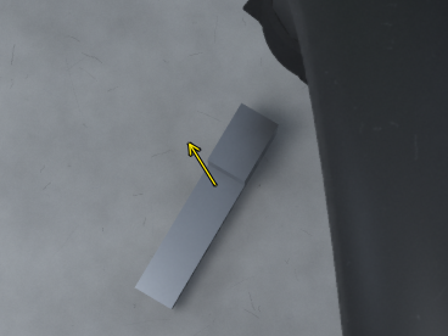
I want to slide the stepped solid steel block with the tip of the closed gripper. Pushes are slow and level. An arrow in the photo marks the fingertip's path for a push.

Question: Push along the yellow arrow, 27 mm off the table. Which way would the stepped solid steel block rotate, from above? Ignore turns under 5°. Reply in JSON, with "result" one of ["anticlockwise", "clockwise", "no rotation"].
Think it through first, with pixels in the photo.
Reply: The push goes from (215, 184) to (189, 144).
In the photo, it goes mostly up.
The center of mass is at (217, 190).
The push's line passes through the center of mass.
Pushing up, through the center of mass, slides it with almost no turn.
Answer: {"result": "no rotation"}
